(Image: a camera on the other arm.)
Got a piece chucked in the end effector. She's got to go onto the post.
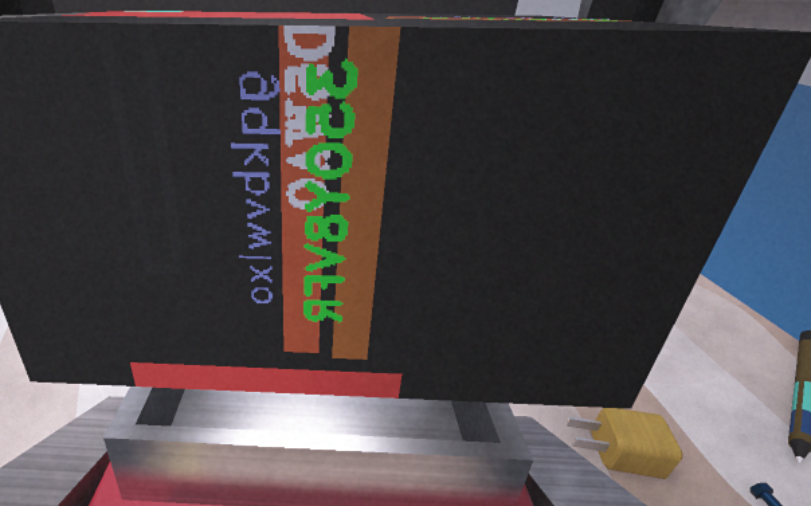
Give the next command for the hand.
It's lined up and straight, so slide it straight on.
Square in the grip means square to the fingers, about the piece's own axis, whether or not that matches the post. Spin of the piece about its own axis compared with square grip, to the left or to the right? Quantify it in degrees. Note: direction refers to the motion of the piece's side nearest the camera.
Left, 7 deg
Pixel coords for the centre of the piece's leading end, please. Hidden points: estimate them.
[325, 278]
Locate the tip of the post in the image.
[318, 347]
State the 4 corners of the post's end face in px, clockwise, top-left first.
[186, 278], [457, 288], [533, 460], [103, 437]
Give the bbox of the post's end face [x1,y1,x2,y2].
[103, 278, 533, 460]
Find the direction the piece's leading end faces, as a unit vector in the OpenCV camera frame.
[-0.01, 0.87, 0.49]
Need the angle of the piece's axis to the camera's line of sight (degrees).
58 deg
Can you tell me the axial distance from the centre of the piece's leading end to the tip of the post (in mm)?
9 mm
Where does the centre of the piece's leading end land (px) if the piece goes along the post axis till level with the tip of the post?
[322, 345]
